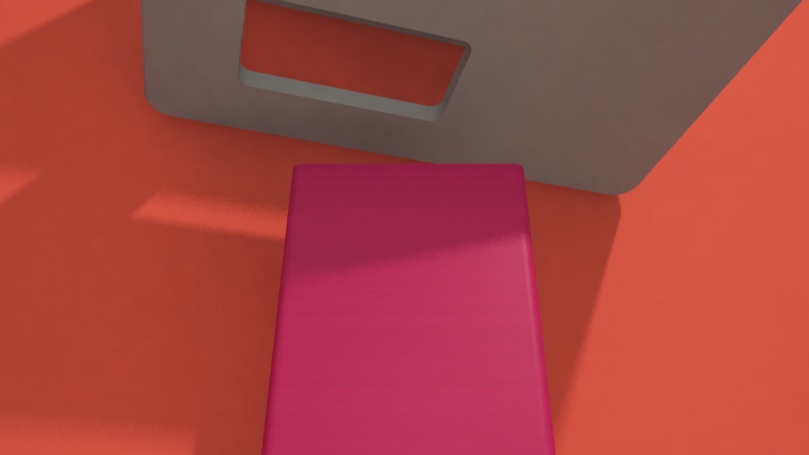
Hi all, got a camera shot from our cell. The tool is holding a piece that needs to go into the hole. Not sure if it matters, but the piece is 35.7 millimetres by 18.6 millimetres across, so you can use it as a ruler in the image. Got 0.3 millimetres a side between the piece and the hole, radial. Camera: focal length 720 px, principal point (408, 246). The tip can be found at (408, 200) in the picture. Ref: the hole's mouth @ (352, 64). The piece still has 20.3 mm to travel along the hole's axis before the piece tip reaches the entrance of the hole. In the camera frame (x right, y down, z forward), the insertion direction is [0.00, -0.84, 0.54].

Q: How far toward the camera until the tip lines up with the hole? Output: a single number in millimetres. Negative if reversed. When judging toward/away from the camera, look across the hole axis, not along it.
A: +10.0
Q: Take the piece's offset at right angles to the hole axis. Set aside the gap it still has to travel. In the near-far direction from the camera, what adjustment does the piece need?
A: Move it nearer the camera.
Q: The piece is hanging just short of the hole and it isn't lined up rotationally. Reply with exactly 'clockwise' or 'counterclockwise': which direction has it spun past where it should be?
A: counterclockwise
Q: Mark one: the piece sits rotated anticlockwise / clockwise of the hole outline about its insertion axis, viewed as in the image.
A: anticlockwise
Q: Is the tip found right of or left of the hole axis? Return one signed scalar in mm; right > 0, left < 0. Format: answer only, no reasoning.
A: +9.8
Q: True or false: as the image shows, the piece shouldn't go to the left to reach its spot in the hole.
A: False
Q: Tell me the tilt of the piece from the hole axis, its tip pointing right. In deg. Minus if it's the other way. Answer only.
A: 0
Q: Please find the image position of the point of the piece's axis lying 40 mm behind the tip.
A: (408, 442)
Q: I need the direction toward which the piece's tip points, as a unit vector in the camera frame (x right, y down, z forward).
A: [0.00, -0.84, 0.54]
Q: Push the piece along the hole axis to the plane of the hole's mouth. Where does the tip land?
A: (408, 108)
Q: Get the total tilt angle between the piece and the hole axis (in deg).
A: 0 degrees
